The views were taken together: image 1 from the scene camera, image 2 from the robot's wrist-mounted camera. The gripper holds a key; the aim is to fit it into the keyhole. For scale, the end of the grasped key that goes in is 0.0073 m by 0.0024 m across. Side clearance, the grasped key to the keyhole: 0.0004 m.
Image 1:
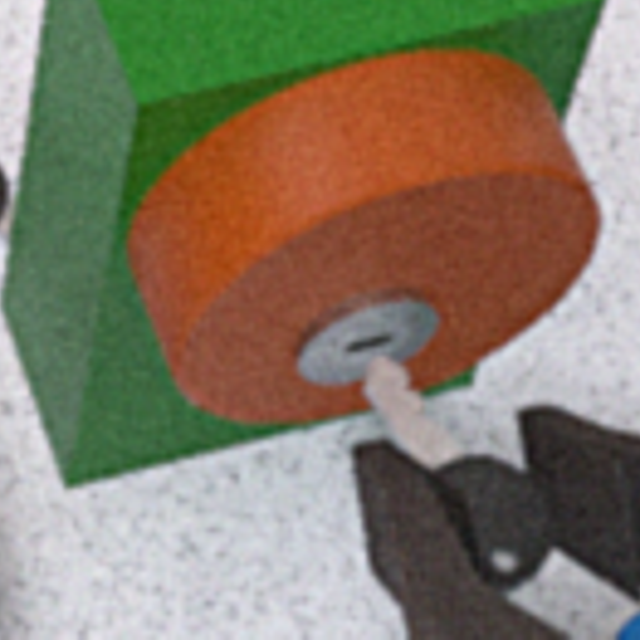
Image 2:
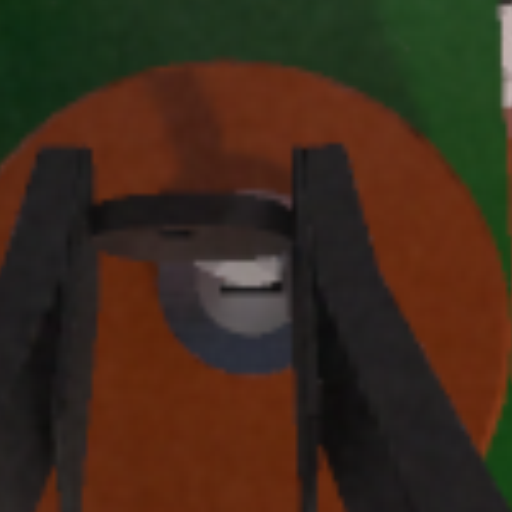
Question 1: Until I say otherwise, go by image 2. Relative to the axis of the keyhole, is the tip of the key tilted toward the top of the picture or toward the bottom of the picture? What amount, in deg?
down, 1°
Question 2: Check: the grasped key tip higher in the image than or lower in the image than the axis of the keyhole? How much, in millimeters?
higher, 0.2 mm
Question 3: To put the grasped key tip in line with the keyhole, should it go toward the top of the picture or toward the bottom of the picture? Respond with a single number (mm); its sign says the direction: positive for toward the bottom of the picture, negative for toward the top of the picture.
0.2
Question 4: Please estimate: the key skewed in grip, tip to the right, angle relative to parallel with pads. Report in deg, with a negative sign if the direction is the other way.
13
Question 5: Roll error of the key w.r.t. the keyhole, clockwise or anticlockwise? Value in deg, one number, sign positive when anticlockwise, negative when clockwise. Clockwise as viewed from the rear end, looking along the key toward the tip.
1
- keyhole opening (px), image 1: x=368, y=343
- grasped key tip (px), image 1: x=375, y=362
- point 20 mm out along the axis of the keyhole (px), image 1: x=418, y=458
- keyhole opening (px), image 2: x=252, y=281
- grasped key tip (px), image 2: x=253, y=276
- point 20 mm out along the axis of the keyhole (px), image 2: x=245, y=255
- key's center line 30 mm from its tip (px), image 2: x=190, y=228
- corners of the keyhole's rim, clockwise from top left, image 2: x=219, y=269, x=285, y=268, x=285, y=293, x=219, y=294
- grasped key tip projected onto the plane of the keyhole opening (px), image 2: x=253, y=279
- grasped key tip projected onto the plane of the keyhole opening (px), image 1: x=367, y=344
